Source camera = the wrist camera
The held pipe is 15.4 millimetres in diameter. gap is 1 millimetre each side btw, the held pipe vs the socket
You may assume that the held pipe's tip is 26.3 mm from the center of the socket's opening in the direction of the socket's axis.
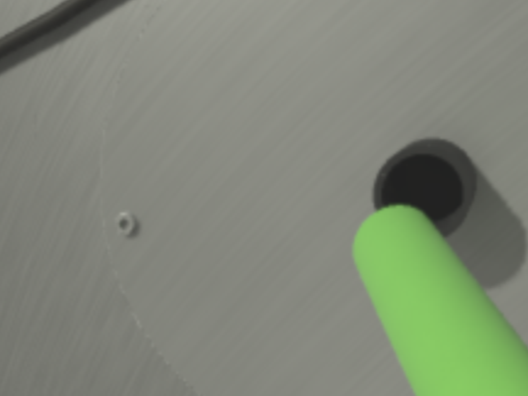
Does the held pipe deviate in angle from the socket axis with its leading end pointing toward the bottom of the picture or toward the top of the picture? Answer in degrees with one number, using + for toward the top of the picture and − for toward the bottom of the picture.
9
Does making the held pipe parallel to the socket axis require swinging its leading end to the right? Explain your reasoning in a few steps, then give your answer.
Leading end at (395, 246)
50 mm back along its center line: (476, 380)
If it were straight, that would be at (333, 344)
The difference has a component of 132.1 px to the right
At about 7.97 px/mm, that's 132.1 / 7.97 = 16.6 mm
Its tail end leans asin(16.6 / 50) = 19° that way, so its leading end points to the left
Answer: Yes
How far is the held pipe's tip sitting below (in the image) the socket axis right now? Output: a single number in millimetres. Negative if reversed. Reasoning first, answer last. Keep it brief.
Leading end at (395, 246), socket at (422, 194)
Gap along the axis ≈ 26.3 mm
Pushed straight in, it lands at (414, 218)
Its miss has a component of 22.6 px toward the bottom of the picture
Scale that way ≈ 4.64 px/mm
Offset = 22.6 / 4.64 = 4.9 mm
Answer: 4.9
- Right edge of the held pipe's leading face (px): (436, 237)
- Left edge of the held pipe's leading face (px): (353, 256)
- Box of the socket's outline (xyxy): [381, 153, 463, 234]
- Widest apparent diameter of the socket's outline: 83 px
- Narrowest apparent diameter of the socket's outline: 80 px
